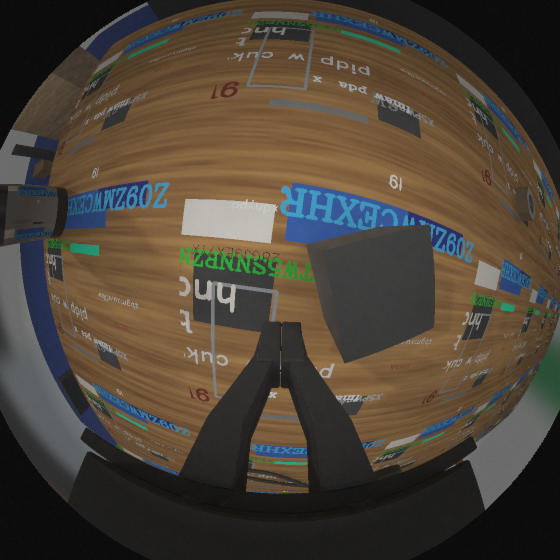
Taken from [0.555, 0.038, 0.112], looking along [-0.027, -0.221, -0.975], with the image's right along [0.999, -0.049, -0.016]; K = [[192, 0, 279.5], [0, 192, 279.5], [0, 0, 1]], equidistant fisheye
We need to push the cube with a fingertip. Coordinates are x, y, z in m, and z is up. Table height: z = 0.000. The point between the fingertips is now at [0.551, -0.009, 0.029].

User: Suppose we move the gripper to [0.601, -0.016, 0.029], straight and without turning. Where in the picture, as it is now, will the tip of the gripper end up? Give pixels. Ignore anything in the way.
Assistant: [374, 339]

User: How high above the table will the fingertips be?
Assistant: 0.029 m

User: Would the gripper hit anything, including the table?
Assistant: Yes
